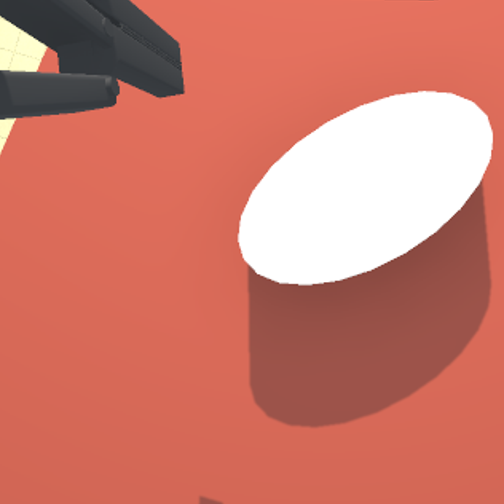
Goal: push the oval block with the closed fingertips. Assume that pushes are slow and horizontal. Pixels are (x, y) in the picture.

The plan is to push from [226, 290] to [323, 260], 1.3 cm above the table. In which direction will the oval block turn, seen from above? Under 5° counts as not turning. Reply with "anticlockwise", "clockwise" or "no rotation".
anticlockwise
